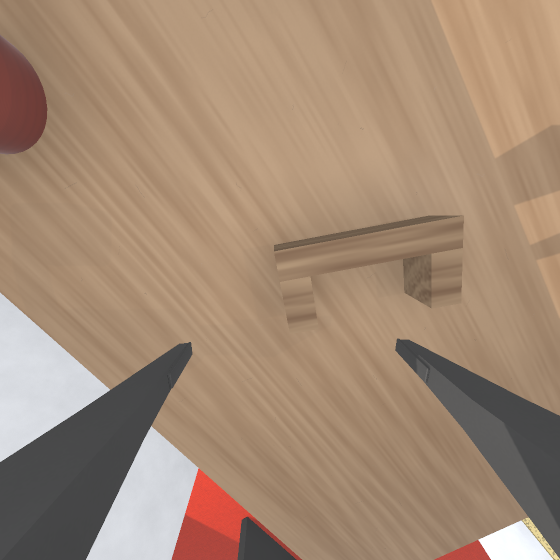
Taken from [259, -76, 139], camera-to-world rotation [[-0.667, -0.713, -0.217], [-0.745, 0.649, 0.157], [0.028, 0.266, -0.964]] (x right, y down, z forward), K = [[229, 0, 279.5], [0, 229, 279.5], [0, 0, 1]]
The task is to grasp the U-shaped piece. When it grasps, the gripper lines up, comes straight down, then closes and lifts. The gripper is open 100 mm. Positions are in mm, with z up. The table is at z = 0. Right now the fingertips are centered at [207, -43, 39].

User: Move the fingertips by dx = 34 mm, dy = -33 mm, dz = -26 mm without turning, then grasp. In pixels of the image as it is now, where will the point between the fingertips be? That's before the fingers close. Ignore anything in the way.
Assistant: [295, 243]

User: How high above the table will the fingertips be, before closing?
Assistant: 13 mm

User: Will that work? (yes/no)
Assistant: no

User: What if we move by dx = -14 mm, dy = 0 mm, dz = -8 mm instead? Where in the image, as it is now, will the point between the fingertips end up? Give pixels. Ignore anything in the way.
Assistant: [310, 355]

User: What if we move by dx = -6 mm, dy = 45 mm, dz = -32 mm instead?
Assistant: [245, 367]
